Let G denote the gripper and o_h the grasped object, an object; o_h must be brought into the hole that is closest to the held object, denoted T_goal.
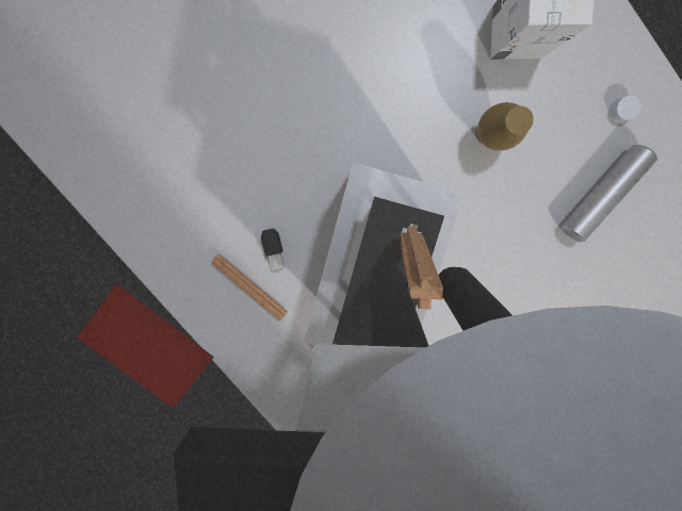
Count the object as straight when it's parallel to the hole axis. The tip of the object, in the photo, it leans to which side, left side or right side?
right
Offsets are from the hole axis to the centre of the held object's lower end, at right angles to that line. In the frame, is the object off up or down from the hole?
up
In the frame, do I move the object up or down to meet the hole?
down
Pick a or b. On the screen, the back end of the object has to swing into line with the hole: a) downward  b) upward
b
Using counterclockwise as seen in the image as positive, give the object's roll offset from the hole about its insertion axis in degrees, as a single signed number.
14.4
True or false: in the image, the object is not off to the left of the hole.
False
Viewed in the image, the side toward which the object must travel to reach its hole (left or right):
Right
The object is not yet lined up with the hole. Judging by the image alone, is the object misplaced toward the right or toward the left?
Toward the left
